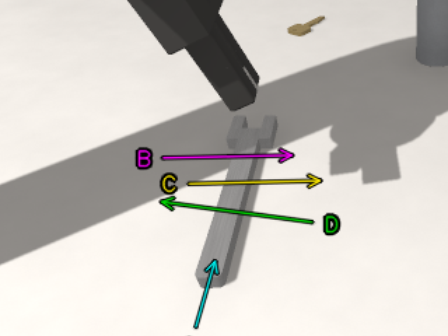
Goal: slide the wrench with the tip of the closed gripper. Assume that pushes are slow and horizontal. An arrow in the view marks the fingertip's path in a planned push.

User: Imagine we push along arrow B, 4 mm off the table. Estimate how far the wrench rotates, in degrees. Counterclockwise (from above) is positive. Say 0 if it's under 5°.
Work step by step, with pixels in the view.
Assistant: The push goes from [162, 157] to [291, 155].
In the view, it goes mostly right.
The center of mass is at [239, 180].
The push's line passes above the center of mass.
Pushing right, above the center of mass, turns it clockwise.
Answer: -28
